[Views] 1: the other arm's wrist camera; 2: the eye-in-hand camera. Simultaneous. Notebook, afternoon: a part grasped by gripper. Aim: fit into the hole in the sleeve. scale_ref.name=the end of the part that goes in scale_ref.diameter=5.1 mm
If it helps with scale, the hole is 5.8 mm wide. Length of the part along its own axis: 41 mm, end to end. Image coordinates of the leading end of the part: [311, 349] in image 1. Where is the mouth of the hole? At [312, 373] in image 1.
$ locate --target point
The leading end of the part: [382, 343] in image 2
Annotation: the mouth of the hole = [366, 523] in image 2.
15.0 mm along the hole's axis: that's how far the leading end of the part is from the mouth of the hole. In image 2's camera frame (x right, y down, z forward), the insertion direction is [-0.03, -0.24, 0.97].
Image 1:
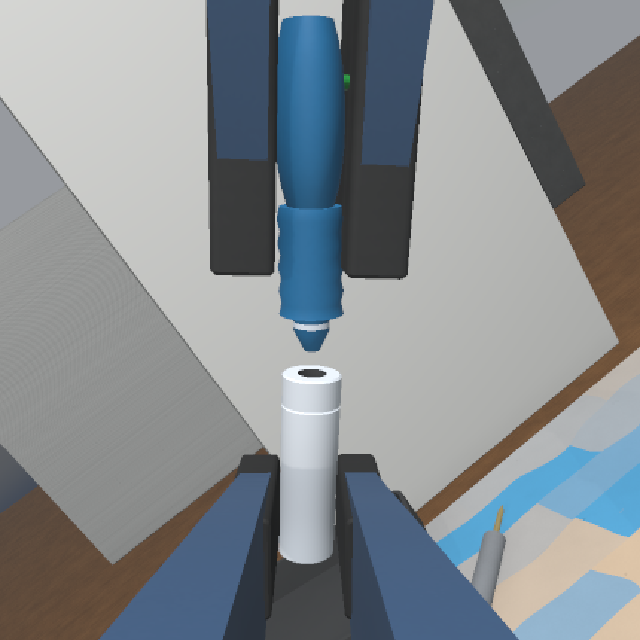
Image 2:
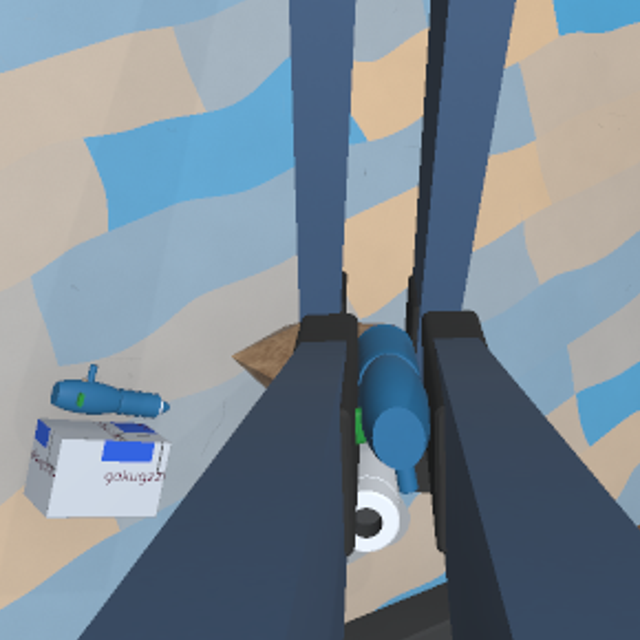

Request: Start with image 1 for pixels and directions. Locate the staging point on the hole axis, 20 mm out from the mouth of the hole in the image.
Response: [315, 271]
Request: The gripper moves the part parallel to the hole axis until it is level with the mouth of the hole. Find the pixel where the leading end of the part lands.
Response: [308, 446]
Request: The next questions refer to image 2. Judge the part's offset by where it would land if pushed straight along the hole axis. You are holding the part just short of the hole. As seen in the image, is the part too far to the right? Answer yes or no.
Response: Yes
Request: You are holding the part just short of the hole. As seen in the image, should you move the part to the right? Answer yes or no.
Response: No
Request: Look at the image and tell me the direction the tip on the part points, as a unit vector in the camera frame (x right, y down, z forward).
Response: [-0.08, -0.22, 0.97]
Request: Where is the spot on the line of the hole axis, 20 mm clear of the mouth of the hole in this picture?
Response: [364, 580]
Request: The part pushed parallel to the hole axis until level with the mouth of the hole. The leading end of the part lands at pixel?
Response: [382, 317]
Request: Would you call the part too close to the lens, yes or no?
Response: Yes
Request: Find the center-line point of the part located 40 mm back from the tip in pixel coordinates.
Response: [398, 434]
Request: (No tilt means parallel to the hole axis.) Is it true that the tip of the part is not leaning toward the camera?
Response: Yes
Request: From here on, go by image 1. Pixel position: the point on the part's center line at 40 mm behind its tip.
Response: [308, 32]
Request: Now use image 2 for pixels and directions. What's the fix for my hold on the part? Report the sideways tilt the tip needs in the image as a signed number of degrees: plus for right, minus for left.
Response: 3°
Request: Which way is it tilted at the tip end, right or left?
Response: left
